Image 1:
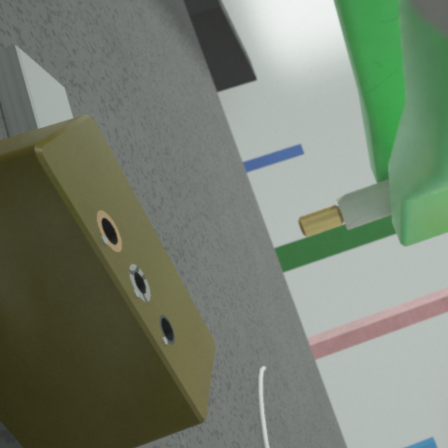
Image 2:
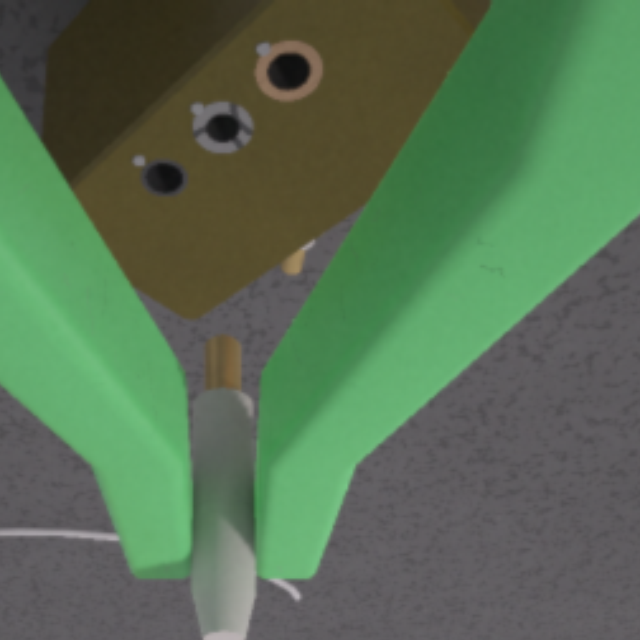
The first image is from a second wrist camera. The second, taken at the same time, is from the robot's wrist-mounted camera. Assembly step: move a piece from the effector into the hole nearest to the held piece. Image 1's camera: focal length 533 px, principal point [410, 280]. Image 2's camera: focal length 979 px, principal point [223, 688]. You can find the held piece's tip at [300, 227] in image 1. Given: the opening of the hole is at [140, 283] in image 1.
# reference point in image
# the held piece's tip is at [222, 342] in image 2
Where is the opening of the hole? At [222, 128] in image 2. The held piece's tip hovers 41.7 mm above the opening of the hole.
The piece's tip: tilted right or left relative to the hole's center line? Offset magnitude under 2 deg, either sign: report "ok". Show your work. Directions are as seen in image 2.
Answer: Tip at [222, 342]
30 mm back along its center line: [223, 522]
If it were straight, that would be at [222, 523]
The difference has a component of 1.1 px right
At about 7.06 px/mm, that's 1.1 / 7.06 = 0.2 mm
Its rear end leans asin(0.2 / 30) = 0° that way
So: ok
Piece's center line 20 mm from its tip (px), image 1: [374, 202]
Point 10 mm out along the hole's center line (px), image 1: [179, 269]
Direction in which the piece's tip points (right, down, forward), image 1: [-0.94, 0.34, -0.09]
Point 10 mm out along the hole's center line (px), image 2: [222, 177]
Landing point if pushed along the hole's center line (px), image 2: [222, 124]
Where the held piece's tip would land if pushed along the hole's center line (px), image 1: [138, 282]
